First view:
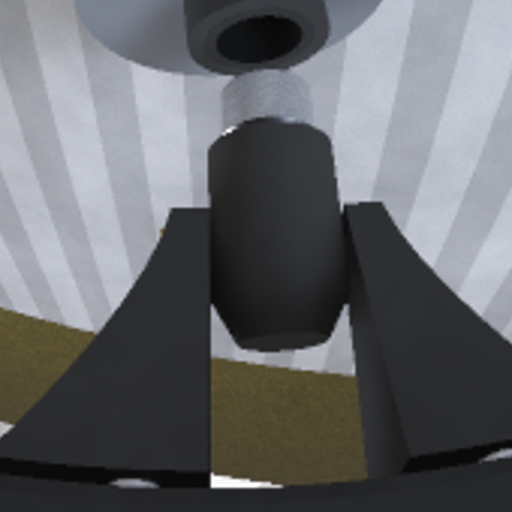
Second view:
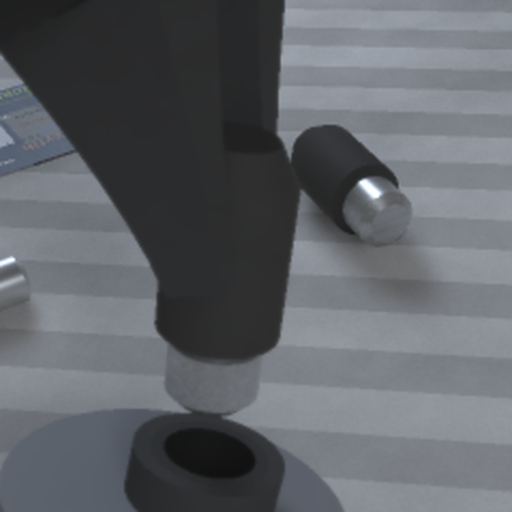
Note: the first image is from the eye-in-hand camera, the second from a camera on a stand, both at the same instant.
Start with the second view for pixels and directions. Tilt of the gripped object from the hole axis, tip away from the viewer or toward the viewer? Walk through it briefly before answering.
If it were straight, the gripped object would be seen about 62° from end-on
It's seen about 59° from end-on
Its tail end leans 62 - 59 = 3° toward the viewer, so its tip points away from the viewer
=> Away

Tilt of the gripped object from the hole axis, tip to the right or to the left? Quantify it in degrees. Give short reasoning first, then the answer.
Tip at (210, 399)
30 mm back along its center line: (227, 239)
If it were straight, that would be at (246, 239)
The difference has a component of 17.7 px to the left
At about 6.3 px/mm, that's 17.7 / 6.3 = 2.8 mm
Its tail end leans asin(2.8 / 30) = 5° that way, so its tip points to the right
=> 5 degrees right
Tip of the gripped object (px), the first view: (264, 84)
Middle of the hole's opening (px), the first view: (259, 40)
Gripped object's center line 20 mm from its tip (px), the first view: (272, 184)
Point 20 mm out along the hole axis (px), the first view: (274, 135)
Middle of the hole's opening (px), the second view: (210, 453)
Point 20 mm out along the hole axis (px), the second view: (232, 354)
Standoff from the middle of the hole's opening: 10.6 mm
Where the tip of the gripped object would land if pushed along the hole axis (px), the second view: (198, 451)
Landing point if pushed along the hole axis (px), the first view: (256, 35)
